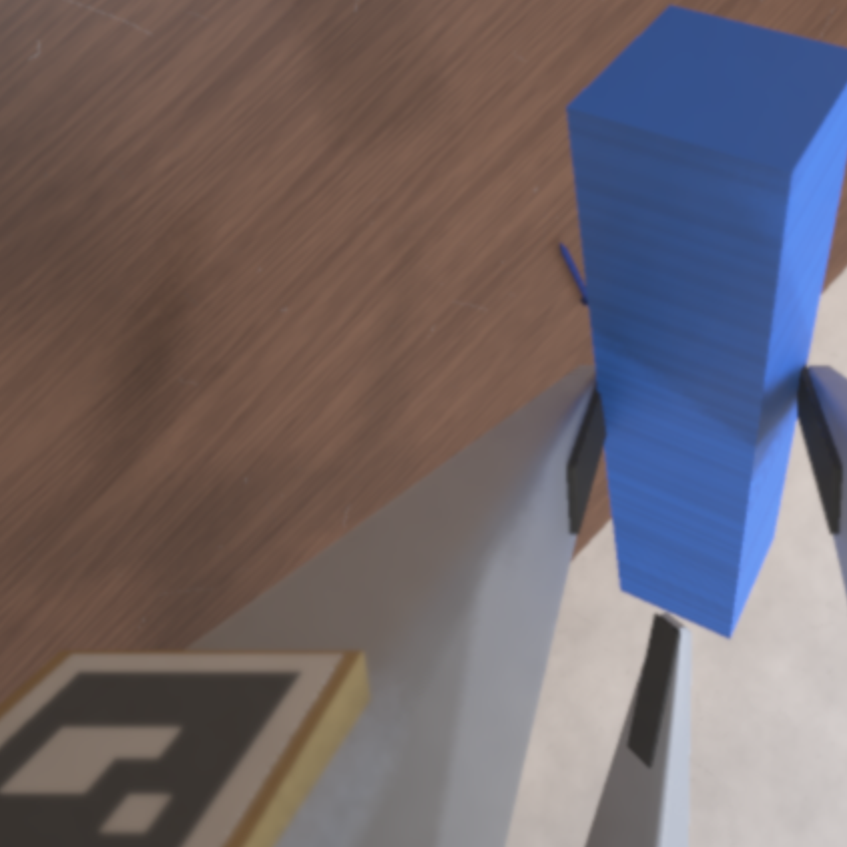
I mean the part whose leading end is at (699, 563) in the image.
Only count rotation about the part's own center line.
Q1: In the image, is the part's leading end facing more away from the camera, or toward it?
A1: Away
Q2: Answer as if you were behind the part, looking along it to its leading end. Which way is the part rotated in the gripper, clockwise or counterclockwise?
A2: Clockwise
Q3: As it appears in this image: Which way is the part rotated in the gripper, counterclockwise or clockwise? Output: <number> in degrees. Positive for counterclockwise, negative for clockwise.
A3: -24
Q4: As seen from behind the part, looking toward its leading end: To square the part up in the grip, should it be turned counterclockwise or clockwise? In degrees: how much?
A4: 24° counterclockwise
